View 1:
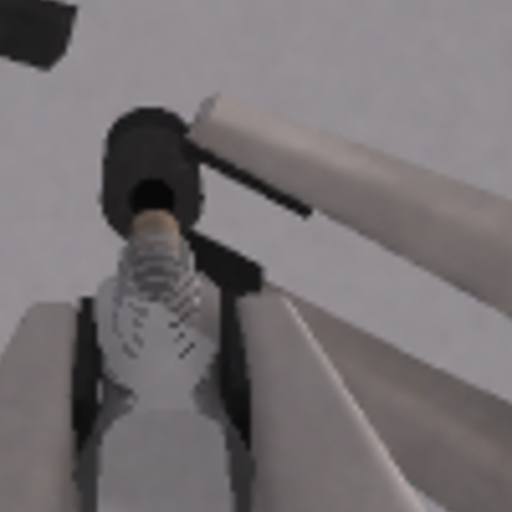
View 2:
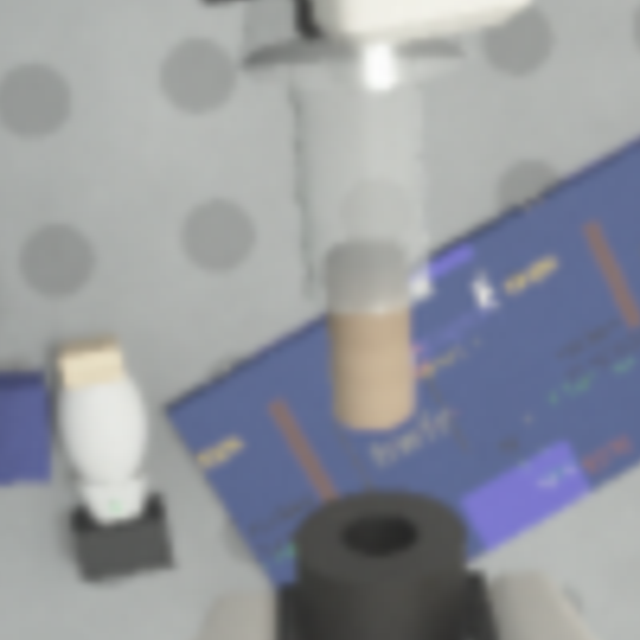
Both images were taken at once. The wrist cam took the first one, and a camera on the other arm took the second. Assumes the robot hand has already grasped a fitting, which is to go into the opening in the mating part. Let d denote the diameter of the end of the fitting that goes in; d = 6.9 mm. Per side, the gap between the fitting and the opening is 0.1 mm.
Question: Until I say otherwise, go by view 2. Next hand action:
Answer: It's lined up and straight, so guide it straight in.

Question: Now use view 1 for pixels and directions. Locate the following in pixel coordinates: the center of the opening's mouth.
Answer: [152, 199]

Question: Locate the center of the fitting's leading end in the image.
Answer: [154, 230]

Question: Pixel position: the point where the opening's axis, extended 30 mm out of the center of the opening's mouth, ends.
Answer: [155, 281]

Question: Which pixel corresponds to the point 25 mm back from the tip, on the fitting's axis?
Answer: [157, 306]

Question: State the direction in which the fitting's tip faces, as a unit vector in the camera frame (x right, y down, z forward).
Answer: [0.02, -0.39, 0.92]

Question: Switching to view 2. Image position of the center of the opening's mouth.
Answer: [379, 534]

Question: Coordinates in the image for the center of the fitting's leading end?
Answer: [373, 411]

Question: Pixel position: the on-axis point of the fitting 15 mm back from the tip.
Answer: [364, 248]

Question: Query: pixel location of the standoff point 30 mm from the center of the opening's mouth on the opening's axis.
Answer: [362, 220]

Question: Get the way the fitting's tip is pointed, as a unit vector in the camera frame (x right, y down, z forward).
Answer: [0.06, 0.85, 0.52]

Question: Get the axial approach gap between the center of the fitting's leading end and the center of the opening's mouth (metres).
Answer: 0.0126

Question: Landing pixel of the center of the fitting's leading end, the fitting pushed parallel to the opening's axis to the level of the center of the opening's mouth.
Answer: [379, 535]

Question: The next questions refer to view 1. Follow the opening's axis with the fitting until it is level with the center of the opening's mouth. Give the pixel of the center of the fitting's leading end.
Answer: [152, 200]

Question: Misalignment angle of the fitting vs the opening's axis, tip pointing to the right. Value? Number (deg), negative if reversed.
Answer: 0

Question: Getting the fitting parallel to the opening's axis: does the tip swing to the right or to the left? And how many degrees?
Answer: 0°
